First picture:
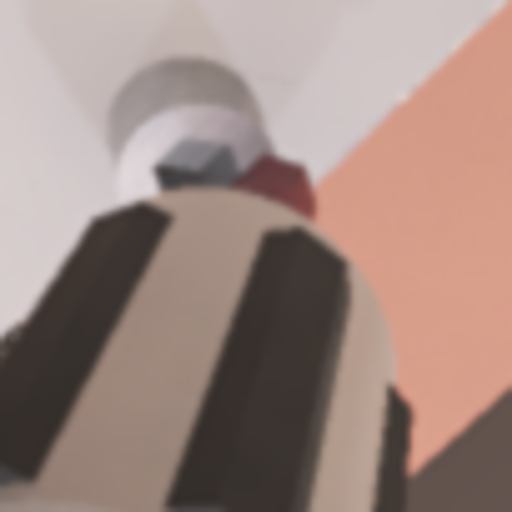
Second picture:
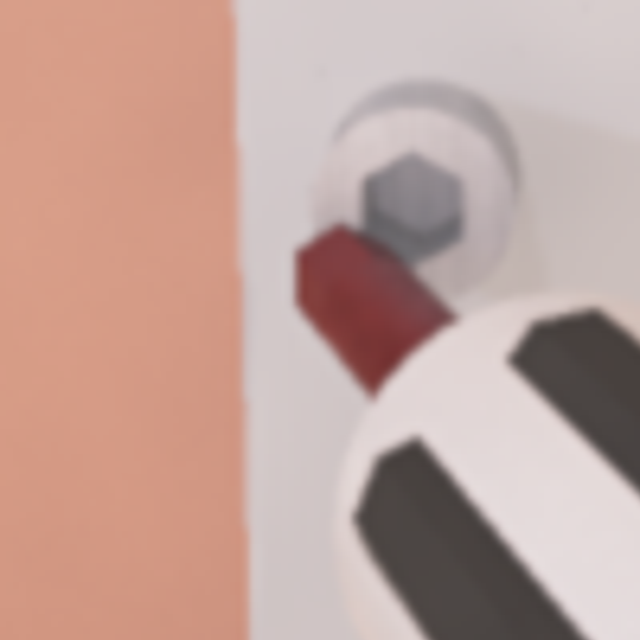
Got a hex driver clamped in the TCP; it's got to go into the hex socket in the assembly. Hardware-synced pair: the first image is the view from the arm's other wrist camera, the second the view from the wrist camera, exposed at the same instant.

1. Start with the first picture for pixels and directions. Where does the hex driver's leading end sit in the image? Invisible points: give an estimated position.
(275, 192)
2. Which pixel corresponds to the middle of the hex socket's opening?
(198, 177)
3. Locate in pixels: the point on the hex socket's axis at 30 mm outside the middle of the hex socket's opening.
(253, 369)
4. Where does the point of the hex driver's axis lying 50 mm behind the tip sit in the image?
(205, 382)
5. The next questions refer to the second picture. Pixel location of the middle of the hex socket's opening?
(412, 209)
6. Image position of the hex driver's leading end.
(338, 272)
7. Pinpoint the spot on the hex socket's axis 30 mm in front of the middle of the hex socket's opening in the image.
(371, 343)
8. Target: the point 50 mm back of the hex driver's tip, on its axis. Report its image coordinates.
(578, 540)
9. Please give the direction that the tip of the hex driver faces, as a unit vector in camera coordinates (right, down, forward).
[-0.29, -0.12, 0.95]
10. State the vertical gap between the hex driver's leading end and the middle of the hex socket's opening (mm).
2 mm
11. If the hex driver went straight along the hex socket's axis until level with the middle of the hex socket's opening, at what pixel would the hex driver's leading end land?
(341, 264)
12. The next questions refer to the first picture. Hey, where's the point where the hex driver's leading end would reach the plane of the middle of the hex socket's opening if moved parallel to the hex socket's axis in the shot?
(271, 180)
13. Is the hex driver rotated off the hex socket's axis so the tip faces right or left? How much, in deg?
right, 10°
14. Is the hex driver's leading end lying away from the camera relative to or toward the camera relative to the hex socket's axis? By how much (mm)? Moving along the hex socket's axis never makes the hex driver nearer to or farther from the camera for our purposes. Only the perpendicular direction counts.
away, 2 mm
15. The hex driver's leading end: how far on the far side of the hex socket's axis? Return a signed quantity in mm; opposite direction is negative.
+2
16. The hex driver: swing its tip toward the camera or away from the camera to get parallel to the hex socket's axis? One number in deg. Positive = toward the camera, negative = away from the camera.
+17
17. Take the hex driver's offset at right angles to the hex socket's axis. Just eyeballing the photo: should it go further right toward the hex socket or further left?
It should go further left.
